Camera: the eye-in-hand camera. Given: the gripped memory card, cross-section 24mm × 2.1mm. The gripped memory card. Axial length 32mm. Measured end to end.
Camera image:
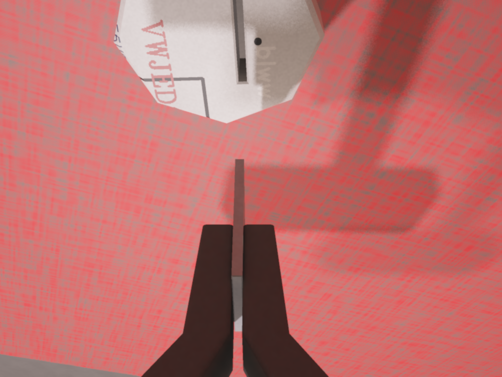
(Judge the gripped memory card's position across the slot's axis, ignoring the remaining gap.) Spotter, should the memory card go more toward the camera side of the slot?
Yes
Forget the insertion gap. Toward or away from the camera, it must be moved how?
Toward the camera
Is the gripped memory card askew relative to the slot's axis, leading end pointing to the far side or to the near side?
near side
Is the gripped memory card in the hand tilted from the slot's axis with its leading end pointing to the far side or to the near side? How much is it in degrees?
2° to the near side
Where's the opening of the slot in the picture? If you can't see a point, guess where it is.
(240, 41)
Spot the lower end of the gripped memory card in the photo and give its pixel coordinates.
(240, 192)
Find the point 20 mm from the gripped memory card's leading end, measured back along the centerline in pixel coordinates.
(239, 258)
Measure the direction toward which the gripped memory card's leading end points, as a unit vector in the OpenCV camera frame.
[0.00, -0.75, 0.67]
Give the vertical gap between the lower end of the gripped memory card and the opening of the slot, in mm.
27.2
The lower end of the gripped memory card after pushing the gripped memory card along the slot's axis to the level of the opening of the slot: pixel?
(243, 125)
